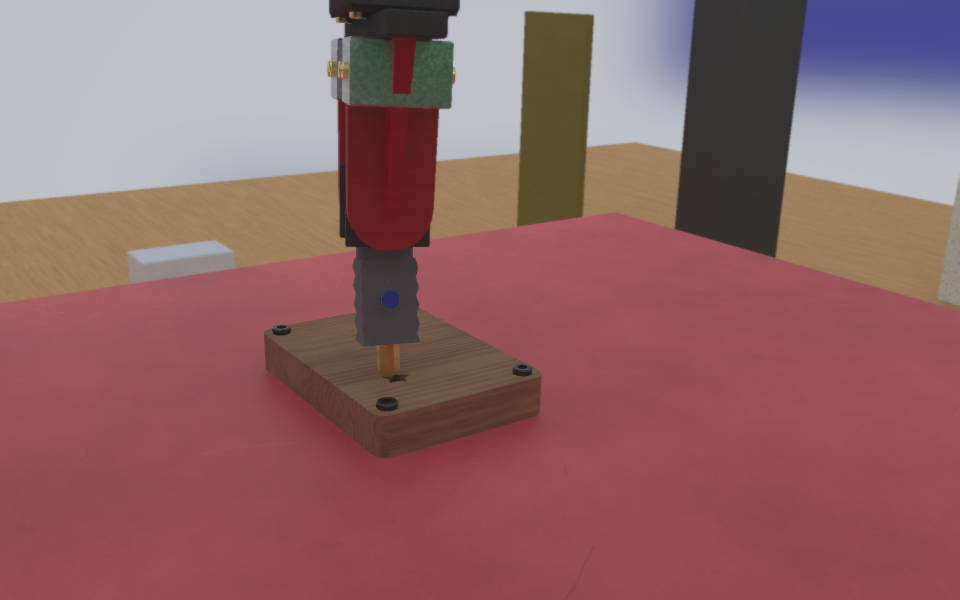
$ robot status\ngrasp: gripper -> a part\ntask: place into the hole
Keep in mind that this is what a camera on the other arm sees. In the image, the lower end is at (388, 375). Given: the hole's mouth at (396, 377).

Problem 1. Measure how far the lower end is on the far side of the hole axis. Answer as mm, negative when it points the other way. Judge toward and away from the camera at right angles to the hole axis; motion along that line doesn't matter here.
-1.3
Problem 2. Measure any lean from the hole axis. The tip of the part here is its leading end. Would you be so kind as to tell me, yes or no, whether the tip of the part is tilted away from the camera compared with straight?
No
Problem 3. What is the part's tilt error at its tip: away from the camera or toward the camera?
The tip is off by 10° toward the camera.
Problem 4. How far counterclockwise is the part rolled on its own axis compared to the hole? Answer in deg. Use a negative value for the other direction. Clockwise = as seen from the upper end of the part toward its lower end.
-17
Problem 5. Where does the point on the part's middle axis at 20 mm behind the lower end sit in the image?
(386, 307)
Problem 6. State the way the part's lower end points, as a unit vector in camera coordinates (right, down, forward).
[0.02, 0.99, 0.14]
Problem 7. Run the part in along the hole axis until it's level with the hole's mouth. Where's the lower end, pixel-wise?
(388, 379)
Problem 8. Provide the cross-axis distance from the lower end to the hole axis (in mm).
2.7 mm
